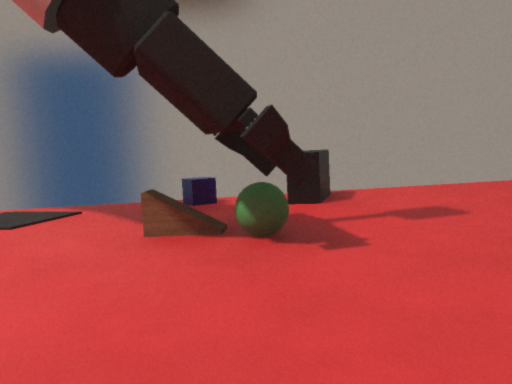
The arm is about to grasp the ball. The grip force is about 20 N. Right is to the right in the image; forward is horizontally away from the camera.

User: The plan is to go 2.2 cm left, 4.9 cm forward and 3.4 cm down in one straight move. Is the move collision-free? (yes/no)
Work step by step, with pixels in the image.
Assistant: Path of the gripper's tip: (288, 171) to (255, 216)
Height above the table: 4.0 cm to 0.6 cm
After 3.5 cm, a finger hits the ball at (271, 210).
Answer: no
